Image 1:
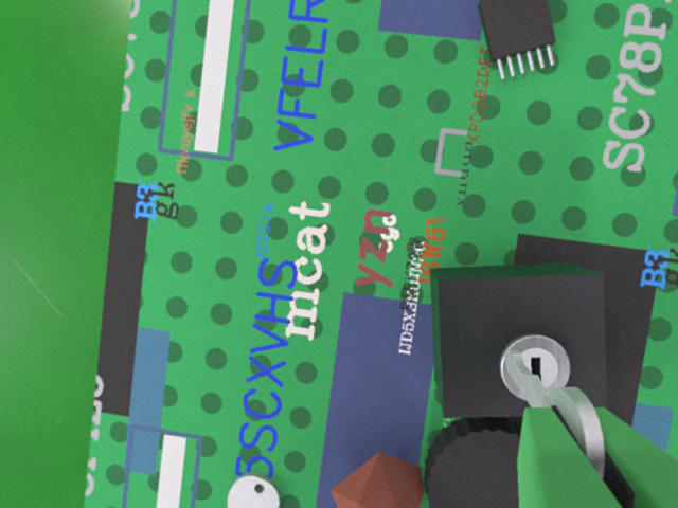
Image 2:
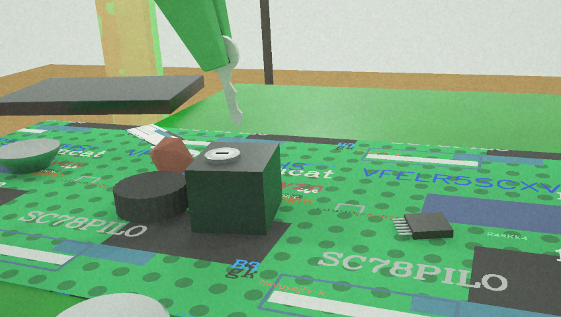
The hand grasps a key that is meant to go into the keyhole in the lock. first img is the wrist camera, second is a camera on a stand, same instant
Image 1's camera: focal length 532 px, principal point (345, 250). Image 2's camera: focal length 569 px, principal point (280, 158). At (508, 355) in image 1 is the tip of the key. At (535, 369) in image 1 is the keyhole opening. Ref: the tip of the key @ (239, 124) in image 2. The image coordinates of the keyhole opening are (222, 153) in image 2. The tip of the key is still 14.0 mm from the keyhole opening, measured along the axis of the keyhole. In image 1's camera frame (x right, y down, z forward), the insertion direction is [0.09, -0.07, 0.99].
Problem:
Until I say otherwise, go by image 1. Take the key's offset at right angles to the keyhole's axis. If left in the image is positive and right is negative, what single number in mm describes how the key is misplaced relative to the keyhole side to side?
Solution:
+10.9 mm
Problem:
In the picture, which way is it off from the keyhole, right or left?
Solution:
left
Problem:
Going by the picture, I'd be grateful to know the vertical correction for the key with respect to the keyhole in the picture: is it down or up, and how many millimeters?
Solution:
Down, 7.6 mm
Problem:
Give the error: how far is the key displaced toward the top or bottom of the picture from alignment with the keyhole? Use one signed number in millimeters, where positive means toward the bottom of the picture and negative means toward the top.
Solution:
-7.6 mm
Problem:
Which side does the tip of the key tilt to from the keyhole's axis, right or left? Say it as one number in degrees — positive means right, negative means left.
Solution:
-5
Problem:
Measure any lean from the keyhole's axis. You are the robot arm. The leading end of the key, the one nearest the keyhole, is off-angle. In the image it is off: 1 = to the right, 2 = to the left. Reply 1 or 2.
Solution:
2
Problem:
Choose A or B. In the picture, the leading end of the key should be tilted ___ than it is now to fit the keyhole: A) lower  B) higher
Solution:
A
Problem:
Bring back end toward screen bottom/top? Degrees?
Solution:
Toward screen top, 9°
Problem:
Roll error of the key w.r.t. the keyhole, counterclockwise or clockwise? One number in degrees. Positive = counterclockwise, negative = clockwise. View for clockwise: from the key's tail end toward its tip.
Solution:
-4
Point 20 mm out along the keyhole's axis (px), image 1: (556, 391)
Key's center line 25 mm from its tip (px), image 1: (542, 400)
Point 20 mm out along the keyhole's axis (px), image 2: (219, 119)
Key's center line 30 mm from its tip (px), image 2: (225, 73)
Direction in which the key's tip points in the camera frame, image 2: [0.22, 0.90, 0.38]
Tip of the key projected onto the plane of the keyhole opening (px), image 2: (241, 147)
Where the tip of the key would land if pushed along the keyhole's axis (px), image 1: (498, 343)
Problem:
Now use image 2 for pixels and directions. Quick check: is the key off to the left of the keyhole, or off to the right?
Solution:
It's off to the right.
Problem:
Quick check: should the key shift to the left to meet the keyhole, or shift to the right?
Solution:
It should shift to the left.
